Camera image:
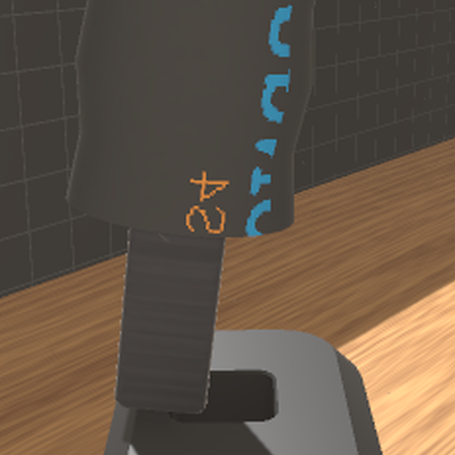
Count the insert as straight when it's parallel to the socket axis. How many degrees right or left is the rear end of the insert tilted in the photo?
7.3° right.
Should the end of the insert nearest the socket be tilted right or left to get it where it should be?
right
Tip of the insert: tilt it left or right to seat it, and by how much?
Right by 7.3°
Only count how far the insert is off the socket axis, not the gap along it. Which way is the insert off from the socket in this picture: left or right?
left
